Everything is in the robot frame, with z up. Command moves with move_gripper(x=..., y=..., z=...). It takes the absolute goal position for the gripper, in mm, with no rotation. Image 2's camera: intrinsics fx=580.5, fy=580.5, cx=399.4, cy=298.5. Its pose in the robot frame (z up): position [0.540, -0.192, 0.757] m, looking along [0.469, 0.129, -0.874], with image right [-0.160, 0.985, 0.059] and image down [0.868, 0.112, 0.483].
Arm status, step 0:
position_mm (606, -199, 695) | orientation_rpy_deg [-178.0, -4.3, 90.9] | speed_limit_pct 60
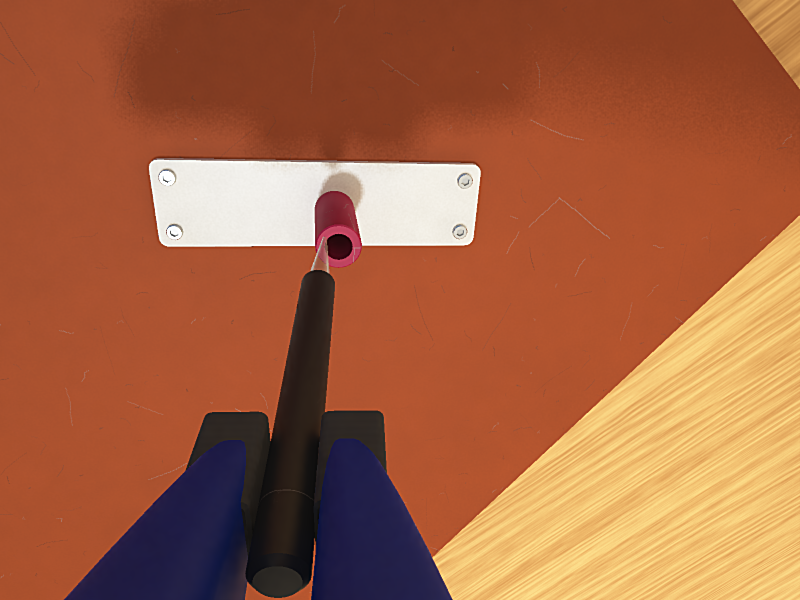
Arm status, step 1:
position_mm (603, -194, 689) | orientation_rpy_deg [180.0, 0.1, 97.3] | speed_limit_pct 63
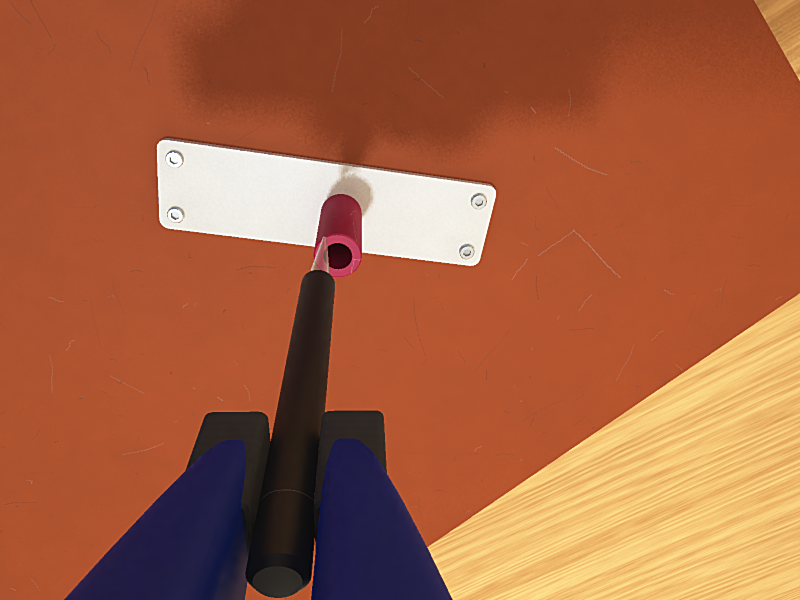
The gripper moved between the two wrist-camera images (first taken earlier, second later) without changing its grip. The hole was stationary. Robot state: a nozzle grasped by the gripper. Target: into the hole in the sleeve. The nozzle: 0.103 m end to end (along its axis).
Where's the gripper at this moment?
(603, -194, 689)
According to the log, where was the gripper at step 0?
(606, -199, 695)
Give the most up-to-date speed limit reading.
63%
